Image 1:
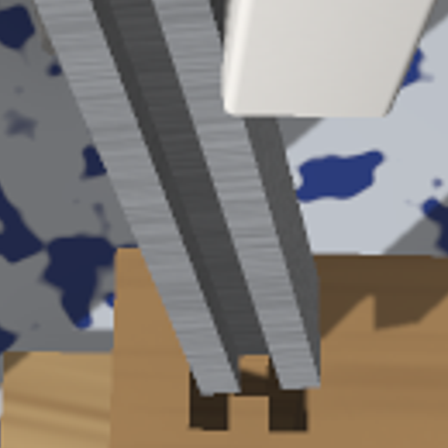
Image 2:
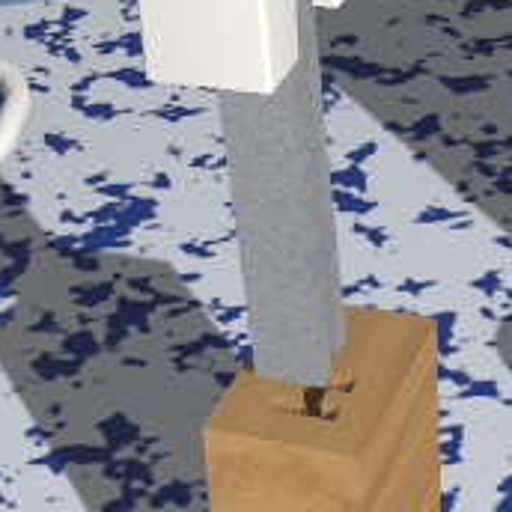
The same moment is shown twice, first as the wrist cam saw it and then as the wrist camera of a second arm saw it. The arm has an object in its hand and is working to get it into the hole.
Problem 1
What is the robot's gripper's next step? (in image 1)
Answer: Tilt the object's upper end 9° right and 2° to the far side, pivoting on its tip. Move the object 1 mm left and 2 mm to the near side. Then guide it straight in.
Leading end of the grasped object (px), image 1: (261, 337)
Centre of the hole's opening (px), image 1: (249, 375)
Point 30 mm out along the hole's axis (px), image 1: (264, 219)
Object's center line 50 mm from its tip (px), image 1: (163, 48)
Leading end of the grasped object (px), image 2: (301, 360)
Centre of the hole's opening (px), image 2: (311, 393)
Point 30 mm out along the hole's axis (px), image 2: (300, 203)
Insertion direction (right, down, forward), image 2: [0.08, 0.85, 0.52]
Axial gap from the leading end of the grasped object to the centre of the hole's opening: 5 mm
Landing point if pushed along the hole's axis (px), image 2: (303, 388)
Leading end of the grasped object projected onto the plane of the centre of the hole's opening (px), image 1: (258, 359)

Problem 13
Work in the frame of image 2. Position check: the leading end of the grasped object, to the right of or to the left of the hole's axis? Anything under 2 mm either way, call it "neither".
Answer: neither

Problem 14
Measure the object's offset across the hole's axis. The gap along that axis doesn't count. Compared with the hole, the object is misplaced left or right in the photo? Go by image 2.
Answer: Left
